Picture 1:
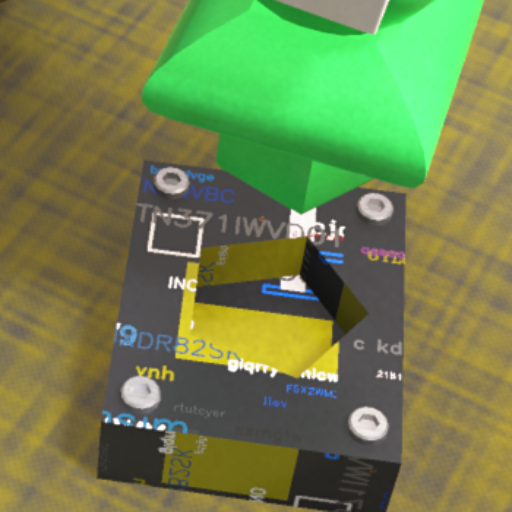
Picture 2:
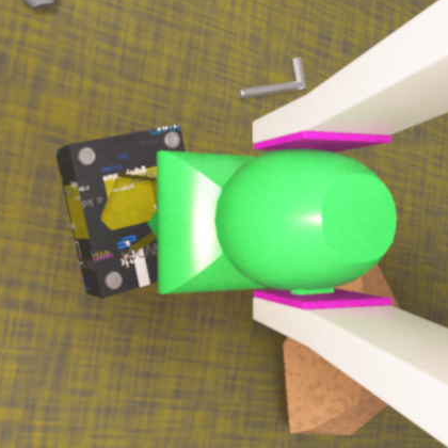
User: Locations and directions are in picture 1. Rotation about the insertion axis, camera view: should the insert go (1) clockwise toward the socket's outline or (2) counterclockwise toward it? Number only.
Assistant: 2
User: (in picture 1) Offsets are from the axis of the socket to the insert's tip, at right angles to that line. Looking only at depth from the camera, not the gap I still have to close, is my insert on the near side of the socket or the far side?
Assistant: It's on the far side.
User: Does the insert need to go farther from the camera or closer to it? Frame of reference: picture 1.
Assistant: Closer to the camera, by 6 mm.
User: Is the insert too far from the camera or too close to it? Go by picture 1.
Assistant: Too far from the camera, by 6 mm.
